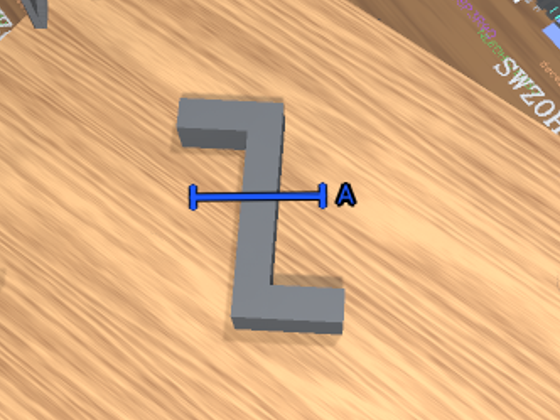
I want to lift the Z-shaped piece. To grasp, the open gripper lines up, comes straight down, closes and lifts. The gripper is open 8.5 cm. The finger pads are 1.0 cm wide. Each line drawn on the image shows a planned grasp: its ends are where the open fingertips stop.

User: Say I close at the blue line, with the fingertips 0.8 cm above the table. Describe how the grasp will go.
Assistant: It's held firmly, and lifts cleanly.
